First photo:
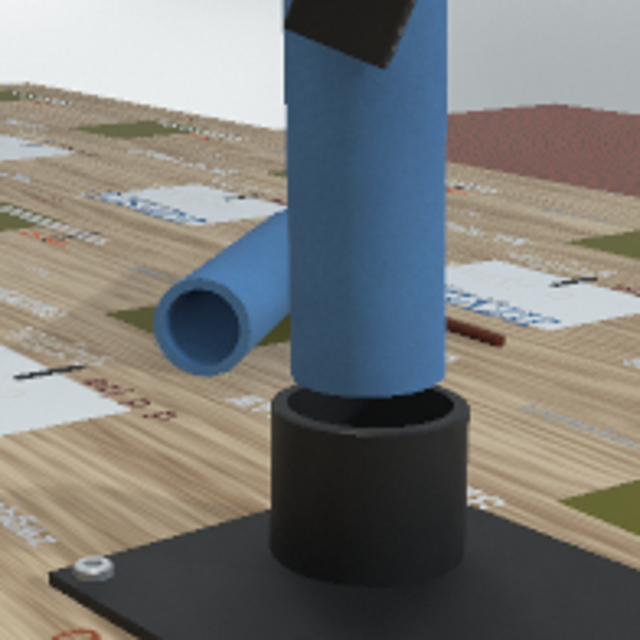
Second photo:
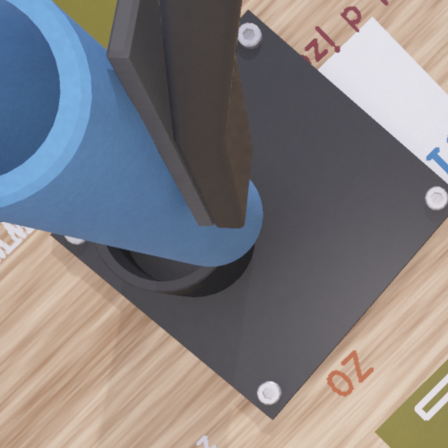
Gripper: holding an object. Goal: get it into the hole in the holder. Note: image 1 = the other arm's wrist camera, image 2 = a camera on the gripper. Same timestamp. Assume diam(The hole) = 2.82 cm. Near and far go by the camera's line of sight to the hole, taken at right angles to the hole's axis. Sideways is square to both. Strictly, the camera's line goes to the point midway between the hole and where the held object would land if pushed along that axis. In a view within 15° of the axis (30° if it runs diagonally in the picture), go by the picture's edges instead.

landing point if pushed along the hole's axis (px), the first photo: x=366, y=427
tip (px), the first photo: x=367, y=373
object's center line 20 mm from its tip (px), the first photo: x=366, y=251
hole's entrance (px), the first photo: x=369, y=402
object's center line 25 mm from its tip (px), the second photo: x=176, y=196
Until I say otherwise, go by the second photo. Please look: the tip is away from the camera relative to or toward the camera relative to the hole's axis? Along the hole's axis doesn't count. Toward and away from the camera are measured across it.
toward
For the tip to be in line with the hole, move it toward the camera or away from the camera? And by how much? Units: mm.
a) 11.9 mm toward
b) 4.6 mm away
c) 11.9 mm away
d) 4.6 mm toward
c
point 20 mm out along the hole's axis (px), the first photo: x=372, y=287
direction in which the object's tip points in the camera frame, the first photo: [0.04, 0.96, 0.28]
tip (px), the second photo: x=208, y=213
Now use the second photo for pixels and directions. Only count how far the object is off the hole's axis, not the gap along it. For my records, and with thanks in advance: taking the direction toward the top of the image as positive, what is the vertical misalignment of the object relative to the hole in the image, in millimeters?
+7.0 mm
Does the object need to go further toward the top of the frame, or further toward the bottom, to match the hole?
Further toward the bottom
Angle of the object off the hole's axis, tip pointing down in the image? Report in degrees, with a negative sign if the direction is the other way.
-1
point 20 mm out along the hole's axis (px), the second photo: x=128, y=209
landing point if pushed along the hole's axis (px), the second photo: x=219, y=219
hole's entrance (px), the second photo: x=161, y=223
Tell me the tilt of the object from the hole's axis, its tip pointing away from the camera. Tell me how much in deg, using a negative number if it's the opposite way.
+2
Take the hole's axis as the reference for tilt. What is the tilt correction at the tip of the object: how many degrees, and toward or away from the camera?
2° toward the camera
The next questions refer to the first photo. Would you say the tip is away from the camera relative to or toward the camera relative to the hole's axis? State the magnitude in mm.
13.8 mm toward
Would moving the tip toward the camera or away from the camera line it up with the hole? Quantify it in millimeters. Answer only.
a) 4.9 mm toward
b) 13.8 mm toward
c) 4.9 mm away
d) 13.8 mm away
d
